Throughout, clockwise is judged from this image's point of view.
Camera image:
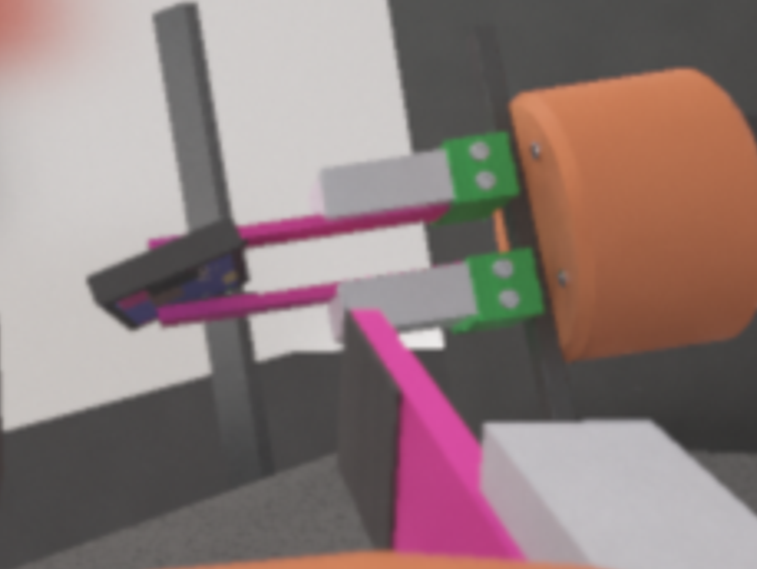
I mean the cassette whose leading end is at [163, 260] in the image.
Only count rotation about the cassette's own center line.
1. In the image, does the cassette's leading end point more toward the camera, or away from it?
toward
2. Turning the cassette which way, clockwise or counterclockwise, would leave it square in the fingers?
clockwise
